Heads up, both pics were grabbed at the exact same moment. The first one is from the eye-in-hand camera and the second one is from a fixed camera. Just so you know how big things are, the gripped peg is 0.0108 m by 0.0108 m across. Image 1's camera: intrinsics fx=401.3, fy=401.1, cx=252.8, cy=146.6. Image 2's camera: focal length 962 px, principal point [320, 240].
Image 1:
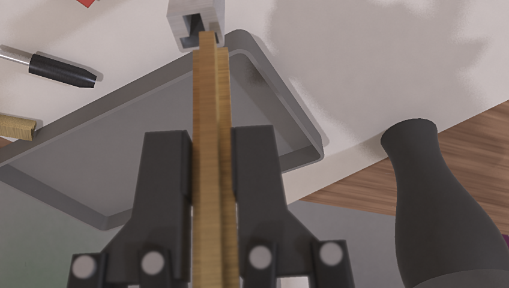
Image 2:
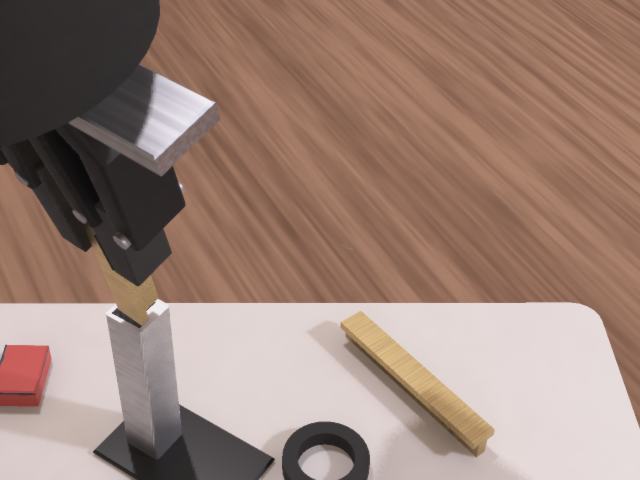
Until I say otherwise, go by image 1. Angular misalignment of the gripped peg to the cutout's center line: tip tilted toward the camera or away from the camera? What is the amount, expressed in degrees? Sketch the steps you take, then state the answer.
If it were straight, the gripped peg would be seen about 38° from end-on
It's seen about 49° from end-on
Its back end leans 49 - 38 = 11° away from the camera, so its tip points toward the camera
Final answer: Toward, 11°

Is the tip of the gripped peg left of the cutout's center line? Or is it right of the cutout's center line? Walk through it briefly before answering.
Tip at [209, 43], cutout at [196, 30]
Gap along the axis ≈ 5.2 mm
Pushed straight in, it lands at [209, 33]
Its miss has a component of 13.5 px right
Scale that way ≈ 3.26 px/mm
Offset = 13.5 / 3.26 = 4.1 mm
Final answer: Right

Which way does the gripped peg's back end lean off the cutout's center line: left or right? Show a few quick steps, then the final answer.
Tip at [209, 43]
50 mm back along its center line: [212, 200]
If it were straight, that would be at [201, 183]
The difference has a component of 13.5 px right
At about 4.24 px/mm, that's 13.5 / 4.24 = 3.2 mm
Its back end leans asin(3.2 / 50) = 4° that way, so its tip points left
Final answer: Right

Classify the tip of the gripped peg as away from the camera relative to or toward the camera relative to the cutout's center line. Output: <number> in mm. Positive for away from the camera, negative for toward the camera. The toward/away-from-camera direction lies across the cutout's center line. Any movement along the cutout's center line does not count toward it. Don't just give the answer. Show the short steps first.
Image 1: tip at [209, 43], cutout at [196, 30]
Image 2: tip at [142, 305], cutout at [137, 309]
Let g be the gap along the axis, d the offset away from image 1's camera, and s the offset to the right in image 1
s ≈ 4.1 mm
In image 1 it looks 3.3 mm out along the axis: 0.59 g + 0.8 d - 0.02 s = 3.3
In image 2 it looks 1.0 mm out along the axis: 0.7 g - 0.31 d - 0.64 s = 1.0
Solving: g = 5.3 mm, d = 0.3 mm
Final answer: +0.3

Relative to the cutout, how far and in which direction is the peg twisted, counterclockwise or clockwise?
It's twisted 6° clockwise.

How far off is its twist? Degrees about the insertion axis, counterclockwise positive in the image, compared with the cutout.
-6
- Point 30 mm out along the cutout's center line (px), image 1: [190, 100]
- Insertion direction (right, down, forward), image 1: [-0.03, -0.79, 0.61]
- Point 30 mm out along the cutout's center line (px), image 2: [128, 240]
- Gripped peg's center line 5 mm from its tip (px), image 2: [138, 296]
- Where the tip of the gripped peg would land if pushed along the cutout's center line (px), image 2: [143, 317]

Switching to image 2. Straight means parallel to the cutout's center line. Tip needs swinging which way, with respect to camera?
Toward the camera.

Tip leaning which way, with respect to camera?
Away from the camera.
